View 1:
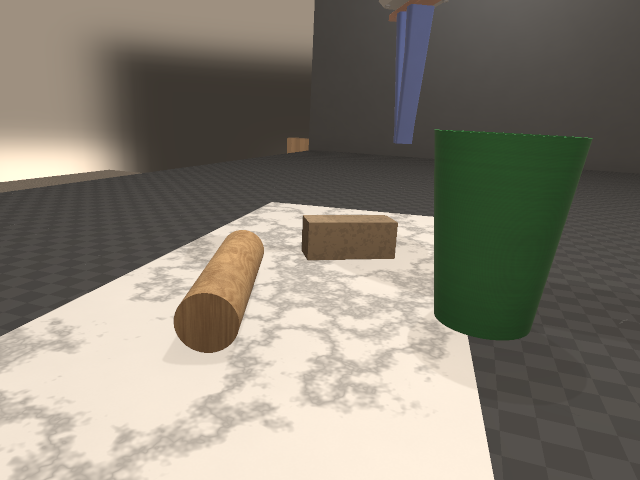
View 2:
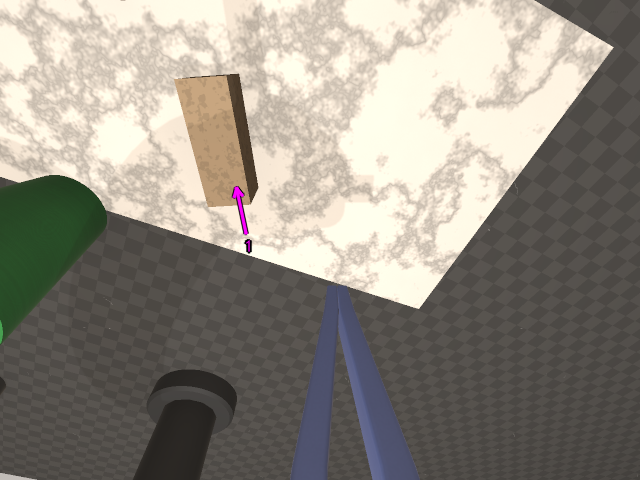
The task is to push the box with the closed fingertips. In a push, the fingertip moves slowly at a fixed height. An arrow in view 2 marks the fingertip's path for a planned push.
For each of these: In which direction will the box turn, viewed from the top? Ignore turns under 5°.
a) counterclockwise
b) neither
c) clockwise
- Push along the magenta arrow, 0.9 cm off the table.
b
